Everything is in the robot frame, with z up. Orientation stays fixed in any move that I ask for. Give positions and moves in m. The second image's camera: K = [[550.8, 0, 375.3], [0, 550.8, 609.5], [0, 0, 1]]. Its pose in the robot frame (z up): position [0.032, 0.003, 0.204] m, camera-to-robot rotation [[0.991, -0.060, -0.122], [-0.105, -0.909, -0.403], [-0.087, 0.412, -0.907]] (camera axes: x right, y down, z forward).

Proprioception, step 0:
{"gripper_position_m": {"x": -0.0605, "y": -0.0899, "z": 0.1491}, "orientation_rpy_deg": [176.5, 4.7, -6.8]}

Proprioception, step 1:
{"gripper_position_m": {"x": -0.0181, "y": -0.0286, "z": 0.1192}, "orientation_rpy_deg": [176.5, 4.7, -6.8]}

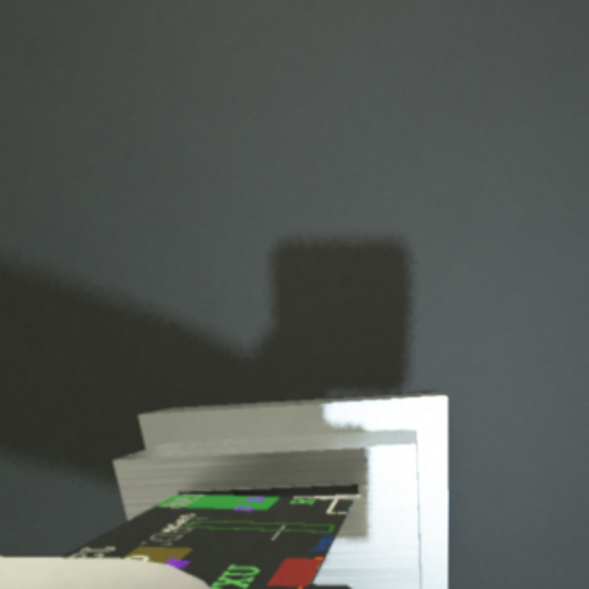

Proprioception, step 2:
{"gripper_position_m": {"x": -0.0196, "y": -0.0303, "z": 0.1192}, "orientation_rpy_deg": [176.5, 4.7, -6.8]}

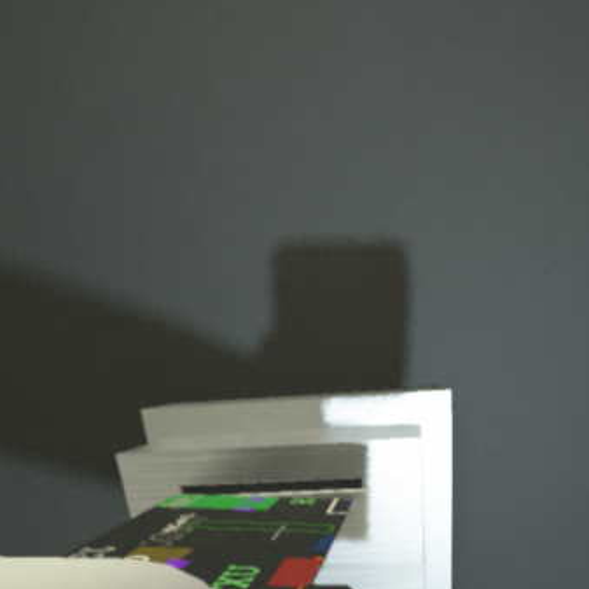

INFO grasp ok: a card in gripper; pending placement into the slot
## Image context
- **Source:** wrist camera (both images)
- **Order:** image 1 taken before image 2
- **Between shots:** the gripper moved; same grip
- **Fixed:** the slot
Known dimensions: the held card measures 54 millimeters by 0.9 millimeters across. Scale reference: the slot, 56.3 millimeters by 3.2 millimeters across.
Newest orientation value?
[176.5, 4.7, -6.8]

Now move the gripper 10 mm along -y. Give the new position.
{"x": -0.0196, "y": -0.0403, "z": 0.1192}
